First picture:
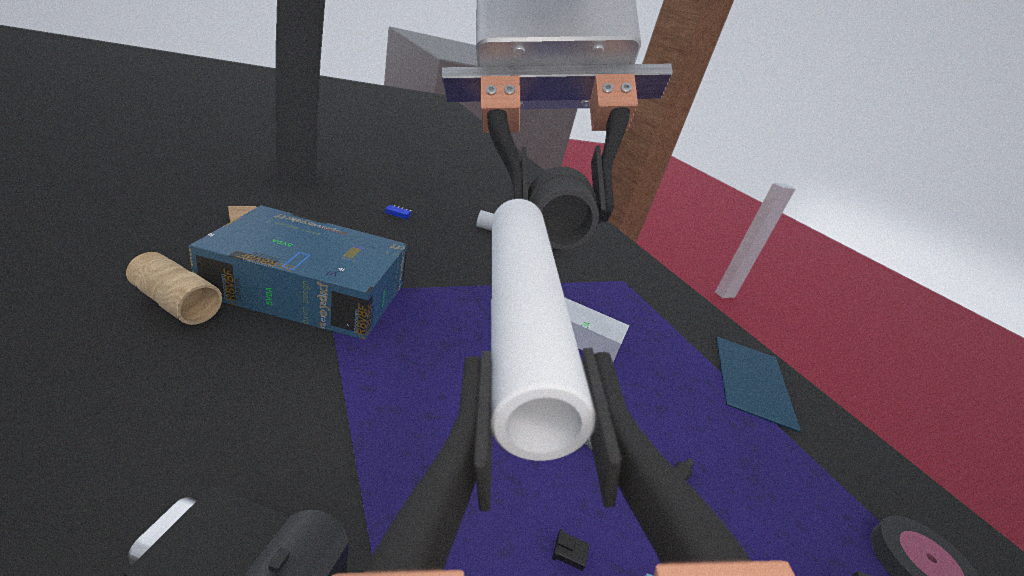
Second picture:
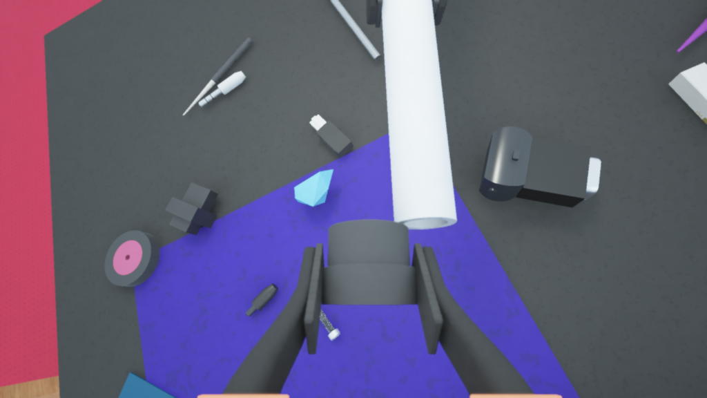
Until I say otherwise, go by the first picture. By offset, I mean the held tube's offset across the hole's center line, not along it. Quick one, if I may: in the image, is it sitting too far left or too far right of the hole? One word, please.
left
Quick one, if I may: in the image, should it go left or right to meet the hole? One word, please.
right
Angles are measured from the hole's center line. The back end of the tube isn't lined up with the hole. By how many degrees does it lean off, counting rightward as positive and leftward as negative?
+2°
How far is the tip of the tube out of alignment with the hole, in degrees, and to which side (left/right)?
2 degrees, left
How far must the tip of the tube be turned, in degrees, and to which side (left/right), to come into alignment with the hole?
2 degrees, right
